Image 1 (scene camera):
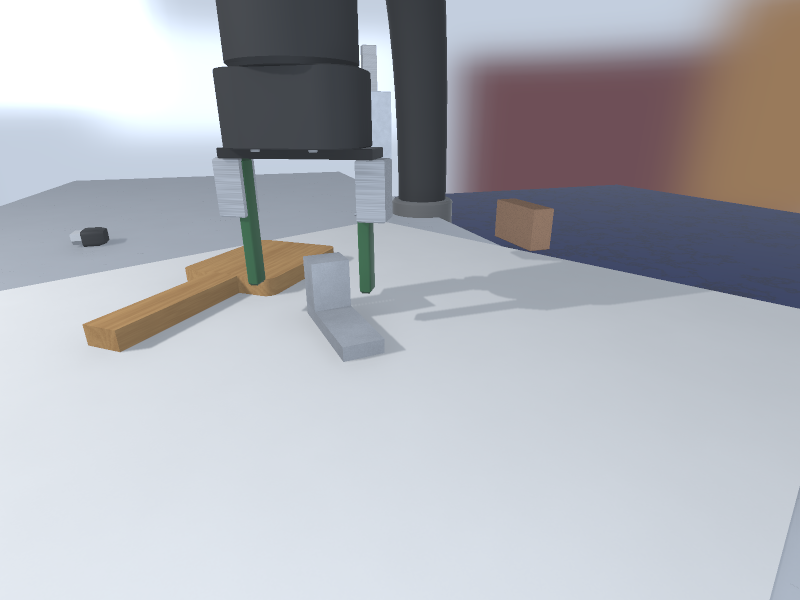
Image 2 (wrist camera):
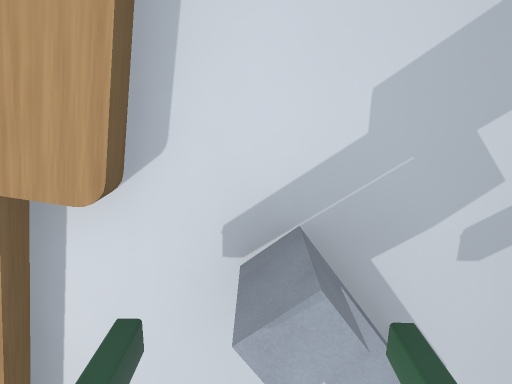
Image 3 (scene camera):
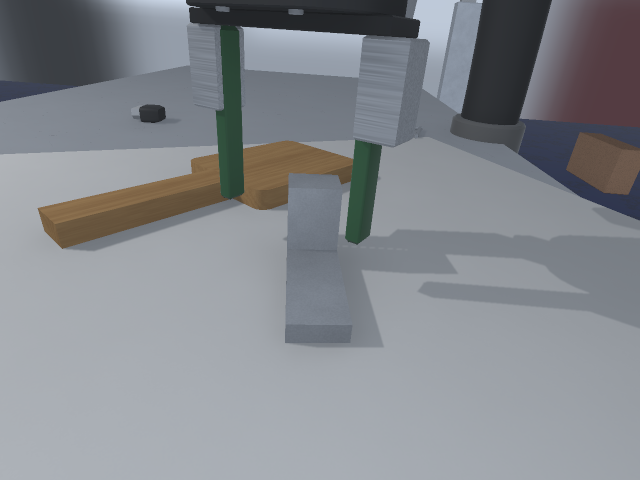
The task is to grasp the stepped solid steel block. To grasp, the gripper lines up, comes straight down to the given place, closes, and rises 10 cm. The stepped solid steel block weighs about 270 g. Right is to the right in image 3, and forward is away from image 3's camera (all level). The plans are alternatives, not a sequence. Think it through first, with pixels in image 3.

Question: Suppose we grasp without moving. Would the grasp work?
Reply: Open fingertips: [237, 198] and [350, 237]
Their height above the table: 2.3 cm
Way in: clear.
The fingers overlap it by 1.8 cm from their tips.
They only catch its edge, so the first finger pushes it aside.
Answer: No

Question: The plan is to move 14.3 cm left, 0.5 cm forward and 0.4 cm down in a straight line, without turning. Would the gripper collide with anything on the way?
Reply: Path of the gripper's tip: [289, 216] to [7, 202]
Height above the table: 2.3 cm to 2.0 cm
Nothing is in the way.
Answer: No.

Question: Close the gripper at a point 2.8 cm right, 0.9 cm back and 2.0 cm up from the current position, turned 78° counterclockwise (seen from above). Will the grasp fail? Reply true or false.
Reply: Open fingertips: [292, 205] and [397, 174]
Their height above the table: 4.4 cm
Way in: clear.
Between the pads: nothing. They close 0.2 cm short of it.
Answer: true
